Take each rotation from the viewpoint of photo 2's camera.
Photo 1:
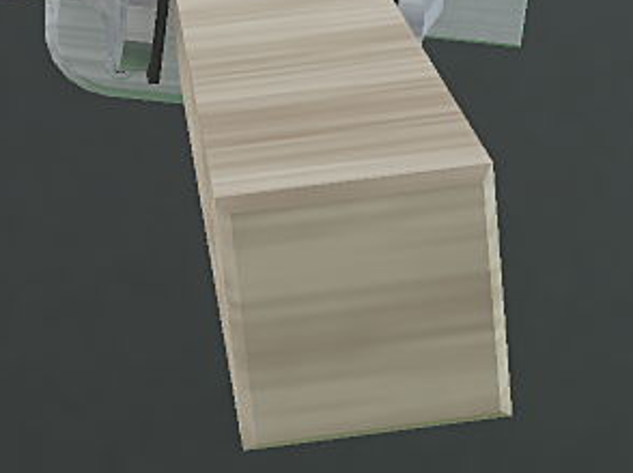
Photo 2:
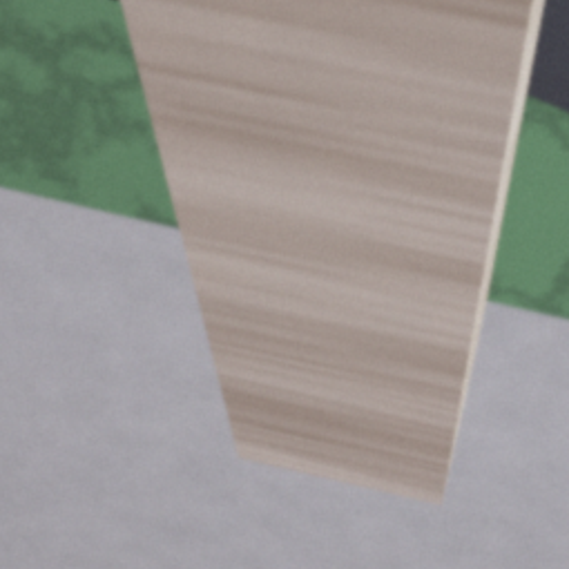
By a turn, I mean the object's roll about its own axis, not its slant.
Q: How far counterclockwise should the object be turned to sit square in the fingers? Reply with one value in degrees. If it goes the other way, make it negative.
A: +13.6
